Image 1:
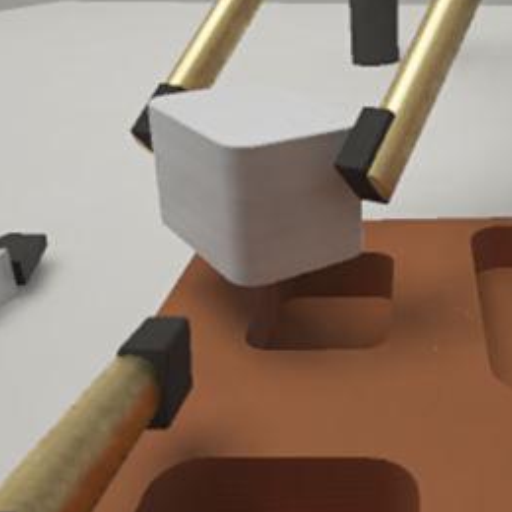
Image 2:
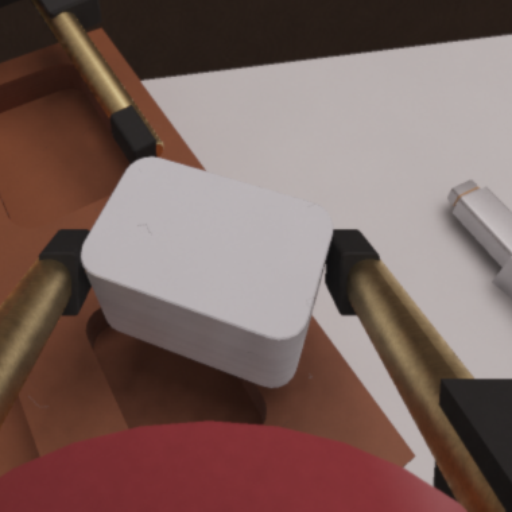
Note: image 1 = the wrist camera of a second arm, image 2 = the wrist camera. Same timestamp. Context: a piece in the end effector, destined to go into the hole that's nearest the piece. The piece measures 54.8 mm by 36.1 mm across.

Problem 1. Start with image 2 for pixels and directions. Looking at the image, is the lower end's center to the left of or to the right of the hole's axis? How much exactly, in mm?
13.1 mm right
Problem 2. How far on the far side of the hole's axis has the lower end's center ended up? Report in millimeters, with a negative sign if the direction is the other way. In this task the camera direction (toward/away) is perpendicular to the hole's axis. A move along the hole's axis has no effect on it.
10.7
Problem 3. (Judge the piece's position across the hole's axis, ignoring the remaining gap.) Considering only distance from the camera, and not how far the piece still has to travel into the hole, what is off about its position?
It is too far from the camera
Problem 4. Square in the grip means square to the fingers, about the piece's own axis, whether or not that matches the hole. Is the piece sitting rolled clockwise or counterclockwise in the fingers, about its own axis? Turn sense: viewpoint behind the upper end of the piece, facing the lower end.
Clockwise
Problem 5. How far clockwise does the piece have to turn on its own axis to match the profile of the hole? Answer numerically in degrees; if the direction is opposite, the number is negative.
39
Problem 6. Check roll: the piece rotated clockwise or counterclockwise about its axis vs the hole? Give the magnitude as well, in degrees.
39° counterclockwise
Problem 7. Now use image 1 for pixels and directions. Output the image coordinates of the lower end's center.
(257, 233)
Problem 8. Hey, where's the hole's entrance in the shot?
(326, 295)
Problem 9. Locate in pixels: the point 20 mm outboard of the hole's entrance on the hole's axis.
(321, 229)
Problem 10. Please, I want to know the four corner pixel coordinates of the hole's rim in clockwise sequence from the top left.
(277, 253), (395, 251), (388, 349), (239, 350)
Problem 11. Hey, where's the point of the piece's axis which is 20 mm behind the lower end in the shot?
(253, 161)
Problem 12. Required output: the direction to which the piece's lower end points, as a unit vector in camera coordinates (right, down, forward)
[0.00, 0.93, 0.36]
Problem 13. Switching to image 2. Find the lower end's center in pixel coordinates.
(212, 297)
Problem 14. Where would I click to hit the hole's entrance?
(172, 366)
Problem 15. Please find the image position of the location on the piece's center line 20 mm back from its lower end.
(210, 263)
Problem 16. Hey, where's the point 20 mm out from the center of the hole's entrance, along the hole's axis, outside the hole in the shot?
(168, 340)
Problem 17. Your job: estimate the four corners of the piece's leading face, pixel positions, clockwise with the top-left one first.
(151, 217), (323, 272), (288, 396), (96, 323)
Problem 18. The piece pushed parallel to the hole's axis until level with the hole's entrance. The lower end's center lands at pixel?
(212, 327)
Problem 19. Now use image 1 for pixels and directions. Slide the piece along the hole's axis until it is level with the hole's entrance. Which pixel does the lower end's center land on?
(265, 303)
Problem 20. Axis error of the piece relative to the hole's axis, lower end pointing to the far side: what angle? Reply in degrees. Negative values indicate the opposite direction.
0
